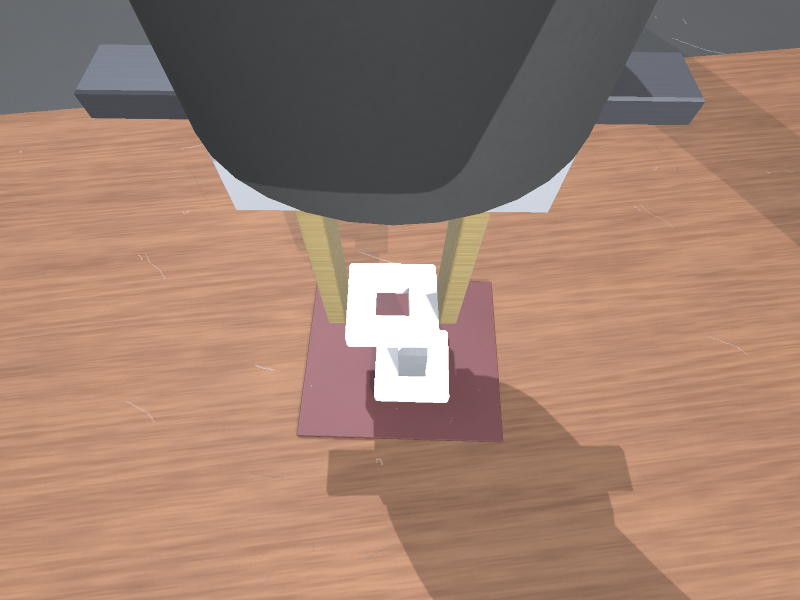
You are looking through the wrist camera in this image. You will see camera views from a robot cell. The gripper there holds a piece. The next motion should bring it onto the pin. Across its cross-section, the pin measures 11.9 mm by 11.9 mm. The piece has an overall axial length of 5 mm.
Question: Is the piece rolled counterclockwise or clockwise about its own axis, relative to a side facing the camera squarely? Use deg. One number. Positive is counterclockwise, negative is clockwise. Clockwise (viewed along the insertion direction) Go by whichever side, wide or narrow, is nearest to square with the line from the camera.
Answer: 2

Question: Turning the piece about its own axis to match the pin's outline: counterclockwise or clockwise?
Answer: Clockwise

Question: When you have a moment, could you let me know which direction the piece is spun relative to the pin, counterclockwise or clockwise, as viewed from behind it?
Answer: Counterclockwise

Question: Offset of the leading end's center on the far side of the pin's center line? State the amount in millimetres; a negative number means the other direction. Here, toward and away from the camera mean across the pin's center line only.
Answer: 8.3

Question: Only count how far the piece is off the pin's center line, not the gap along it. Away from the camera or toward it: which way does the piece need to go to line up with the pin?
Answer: toward

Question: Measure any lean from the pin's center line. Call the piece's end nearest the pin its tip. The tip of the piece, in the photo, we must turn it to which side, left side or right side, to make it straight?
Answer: right

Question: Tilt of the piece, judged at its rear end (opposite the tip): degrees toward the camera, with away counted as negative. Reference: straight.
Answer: -3°

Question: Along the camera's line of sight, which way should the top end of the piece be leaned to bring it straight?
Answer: Toward the camera
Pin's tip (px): (413, 341)
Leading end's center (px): (392, 307)
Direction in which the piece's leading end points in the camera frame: [-0.04, 0.50, 0.87]
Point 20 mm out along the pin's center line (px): (413, 321)
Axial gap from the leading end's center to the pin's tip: 15.5 mm
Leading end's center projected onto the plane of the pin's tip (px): (393, 323)
